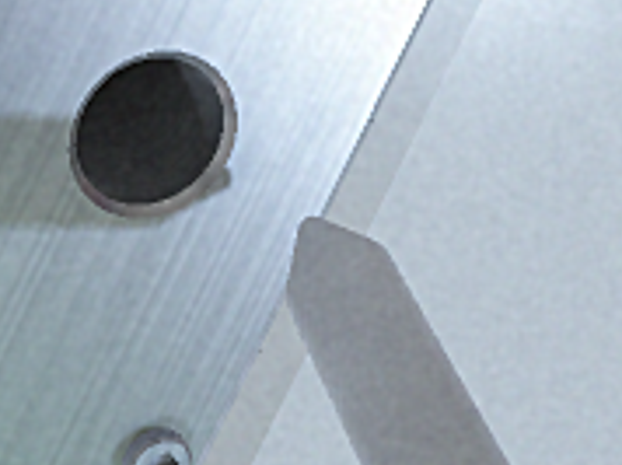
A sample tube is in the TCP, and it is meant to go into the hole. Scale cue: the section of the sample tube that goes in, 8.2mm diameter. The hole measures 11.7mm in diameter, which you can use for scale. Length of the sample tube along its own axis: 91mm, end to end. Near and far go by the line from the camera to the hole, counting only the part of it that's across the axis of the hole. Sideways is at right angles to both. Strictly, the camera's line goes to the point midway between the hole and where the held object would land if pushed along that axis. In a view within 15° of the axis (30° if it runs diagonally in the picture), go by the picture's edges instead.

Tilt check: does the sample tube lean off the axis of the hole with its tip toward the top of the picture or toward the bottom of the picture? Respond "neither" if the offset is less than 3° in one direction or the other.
up
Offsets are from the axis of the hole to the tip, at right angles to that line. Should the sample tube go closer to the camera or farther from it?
Closer
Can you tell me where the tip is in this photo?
[311, 227]
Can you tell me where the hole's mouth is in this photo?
[155, 135]
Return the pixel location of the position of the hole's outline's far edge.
[202, 181]
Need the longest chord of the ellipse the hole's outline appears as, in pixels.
160 px
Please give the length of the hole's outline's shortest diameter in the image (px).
135 px
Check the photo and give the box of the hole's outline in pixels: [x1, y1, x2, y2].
[79, 60, 227, 208]
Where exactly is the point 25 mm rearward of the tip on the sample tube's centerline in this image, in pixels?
[424, 445]
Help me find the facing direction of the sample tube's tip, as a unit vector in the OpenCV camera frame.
[-0.35, -0.37, 0.86]
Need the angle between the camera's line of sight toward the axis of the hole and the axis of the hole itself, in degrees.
30°
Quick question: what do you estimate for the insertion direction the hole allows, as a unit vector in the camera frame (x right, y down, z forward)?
[-0.48, -0.22, 0.85]
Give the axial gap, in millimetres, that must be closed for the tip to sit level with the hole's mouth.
6.5 mm
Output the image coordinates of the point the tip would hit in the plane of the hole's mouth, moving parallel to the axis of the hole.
[275, 194]
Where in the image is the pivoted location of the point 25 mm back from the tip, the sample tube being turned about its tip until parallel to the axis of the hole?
[475, 383]
